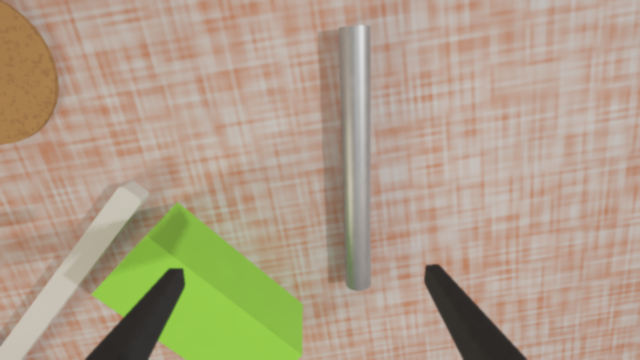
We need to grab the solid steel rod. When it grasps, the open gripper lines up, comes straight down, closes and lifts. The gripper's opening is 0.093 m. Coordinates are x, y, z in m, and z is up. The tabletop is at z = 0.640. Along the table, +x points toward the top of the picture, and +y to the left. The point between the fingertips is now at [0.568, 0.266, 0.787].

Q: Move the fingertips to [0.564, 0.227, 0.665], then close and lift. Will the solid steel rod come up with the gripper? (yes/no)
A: no
